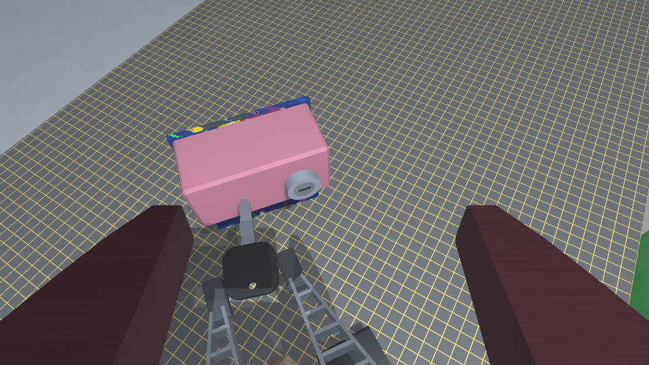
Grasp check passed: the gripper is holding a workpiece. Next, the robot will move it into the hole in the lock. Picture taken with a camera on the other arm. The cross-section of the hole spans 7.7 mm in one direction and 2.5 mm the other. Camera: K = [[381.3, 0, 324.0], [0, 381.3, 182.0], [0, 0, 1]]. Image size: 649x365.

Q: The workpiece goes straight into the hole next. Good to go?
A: Not yet. Tilt the workpiece's back end 8.8° right and 3.5° toward the camera, pivoting on its tip. Shift the workpiece 34 mm right and 13 mm away from the camera. Then slide it straight in.
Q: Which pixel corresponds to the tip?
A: [242, 199]
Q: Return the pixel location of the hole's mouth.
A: [304, 189]
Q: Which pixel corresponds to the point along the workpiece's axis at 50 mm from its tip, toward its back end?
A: [253, 291]
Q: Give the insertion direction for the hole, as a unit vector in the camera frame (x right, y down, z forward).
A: [-0.35, -0.77, 0.53]
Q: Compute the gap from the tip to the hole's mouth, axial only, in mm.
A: 1 mm
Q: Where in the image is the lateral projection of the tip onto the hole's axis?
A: [305, 191]
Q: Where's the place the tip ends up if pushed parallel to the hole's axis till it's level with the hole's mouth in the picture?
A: [242, 197]
